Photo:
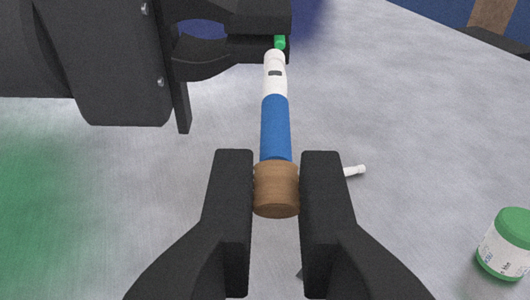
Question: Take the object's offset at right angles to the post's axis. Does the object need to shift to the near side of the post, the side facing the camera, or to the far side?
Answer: near
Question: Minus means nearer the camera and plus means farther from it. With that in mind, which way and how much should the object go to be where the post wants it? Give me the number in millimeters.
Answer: -1.3 mm
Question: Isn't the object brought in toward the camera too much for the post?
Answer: No
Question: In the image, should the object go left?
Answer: No
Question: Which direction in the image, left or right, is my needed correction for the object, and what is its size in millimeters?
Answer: Right, 2.6 mm
